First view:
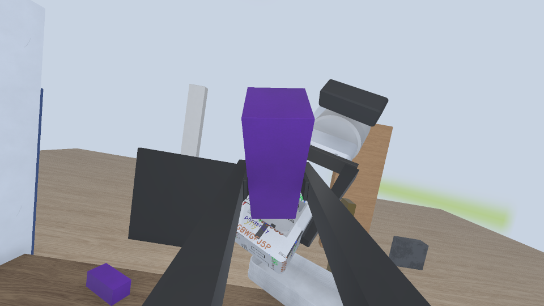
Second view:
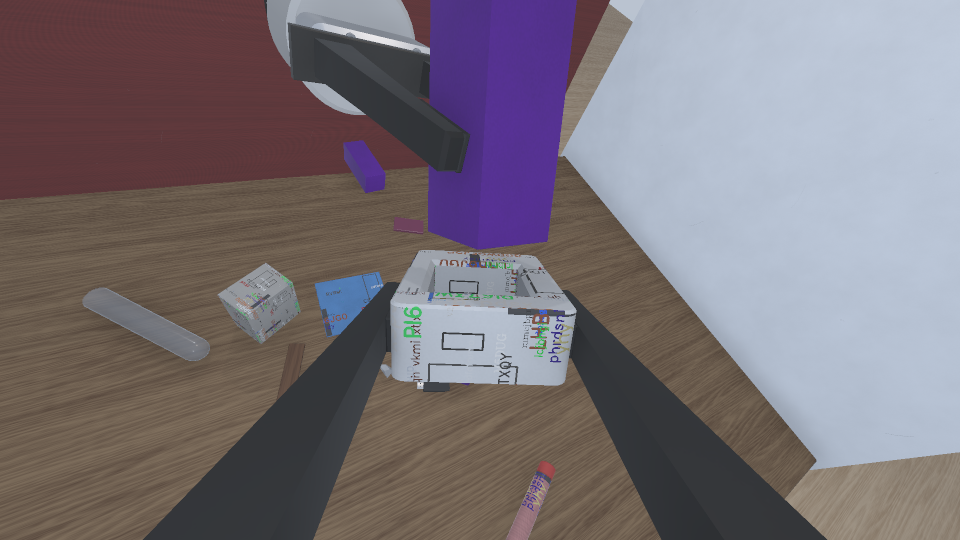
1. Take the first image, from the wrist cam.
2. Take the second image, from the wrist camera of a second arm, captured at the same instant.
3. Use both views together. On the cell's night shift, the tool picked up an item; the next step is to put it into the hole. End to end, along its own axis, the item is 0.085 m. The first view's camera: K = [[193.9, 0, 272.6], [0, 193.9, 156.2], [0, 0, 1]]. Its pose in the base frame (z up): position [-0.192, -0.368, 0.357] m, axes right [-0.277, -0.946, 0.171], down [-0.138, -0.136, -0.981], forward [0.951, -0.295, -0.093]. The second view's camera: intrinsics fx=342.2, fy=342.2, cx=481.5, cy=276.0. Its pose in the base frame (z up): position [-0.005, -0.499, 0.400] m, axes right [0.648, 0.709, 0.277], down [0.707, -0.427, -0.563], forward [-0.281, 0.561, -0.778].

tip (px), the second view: (486, 236)
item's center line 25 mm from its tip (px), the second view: (490, 167)
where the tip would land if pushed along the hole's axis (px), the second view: (483, 271)
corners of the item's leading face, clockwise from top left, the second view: (427, 231), (492, 227), (547, 241), (477, 249)
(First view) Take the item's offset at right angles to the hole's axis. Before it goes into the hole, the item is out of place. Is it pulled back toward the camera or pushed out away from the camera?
Pulled back
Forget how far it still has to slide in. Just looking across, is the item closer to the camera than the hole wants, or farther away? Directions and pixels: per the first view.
closer
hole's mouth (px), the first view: (278, 206)
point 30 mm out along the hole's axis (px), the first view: (280, 184)
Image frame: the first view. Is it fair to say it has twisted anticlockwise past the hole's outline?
Yes
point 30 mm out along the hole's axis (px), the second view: (483, 193)
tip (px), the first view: (273, 200)
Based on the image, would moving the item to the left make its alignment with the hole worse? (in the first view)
Yes
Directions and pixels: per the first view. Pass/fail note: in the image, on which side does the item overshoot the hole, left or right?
Left
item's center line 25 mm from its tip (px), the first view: (274, 179)
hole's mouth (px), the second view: (478, 275)
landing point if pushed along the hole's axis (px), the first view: (272, 210)
